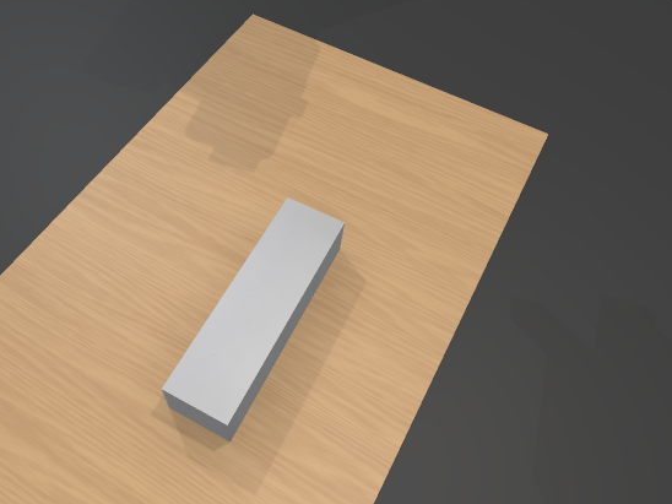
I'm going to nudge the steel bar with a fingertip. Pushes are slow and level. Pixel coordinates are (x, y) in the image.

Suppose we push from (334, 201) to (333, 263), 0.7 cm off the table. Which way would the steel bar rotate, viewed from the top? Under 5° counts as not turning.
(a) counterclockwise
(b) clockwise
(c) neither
b
